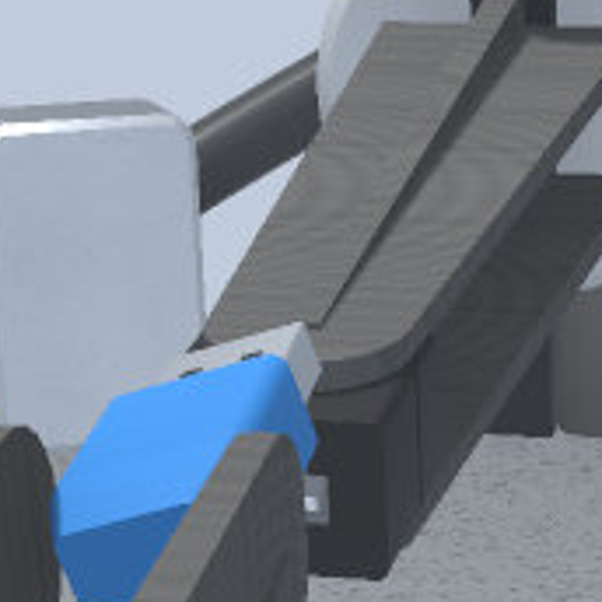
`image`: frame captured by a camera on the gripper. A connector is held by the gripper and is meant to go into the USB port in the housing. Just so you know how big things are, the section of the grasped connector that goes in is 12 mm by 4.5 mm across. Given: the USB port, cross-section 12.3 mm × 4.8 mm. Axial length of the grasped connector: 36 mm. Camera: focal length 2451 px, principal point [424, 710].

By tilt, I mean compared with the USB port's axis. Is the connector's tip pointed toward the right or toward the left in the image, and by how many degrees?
Toward the left, 4°
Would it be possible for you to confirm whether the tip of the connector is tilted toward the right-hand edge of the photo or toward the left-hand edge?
It is tilted toward the left-hand edge.
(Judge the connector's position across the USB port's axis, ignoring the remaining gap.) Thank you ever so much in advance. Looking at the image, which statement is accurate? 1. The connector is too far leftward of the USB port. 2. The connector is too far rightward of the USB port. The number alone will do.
2
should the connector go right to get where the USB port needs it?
no
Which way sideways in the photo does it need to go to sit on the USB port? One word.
left
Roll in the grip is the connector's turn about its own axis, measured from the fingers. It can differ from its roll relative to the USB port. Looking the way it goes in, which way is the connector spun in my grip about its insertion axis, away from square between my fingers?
Counterclockwise
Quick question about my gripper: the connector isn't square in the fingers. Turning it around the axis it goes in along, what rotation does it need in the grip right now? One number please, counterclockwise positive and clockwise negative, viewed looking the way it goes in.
-17°
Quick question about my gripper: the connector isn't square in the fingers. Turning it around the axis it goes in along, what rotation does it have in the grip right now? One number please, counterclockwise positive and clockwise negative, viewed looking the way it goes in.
17°
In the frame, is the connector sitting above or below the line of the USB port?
Above
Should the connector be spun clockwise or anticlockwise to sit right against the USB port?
clockwise
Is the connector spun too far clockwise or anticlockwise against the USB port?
anticlockwise
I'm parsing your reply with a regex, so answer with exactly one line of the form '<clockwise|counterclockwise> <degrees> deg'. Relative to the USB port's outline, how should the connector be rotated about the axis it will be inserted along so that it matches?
clockwise 17 deg
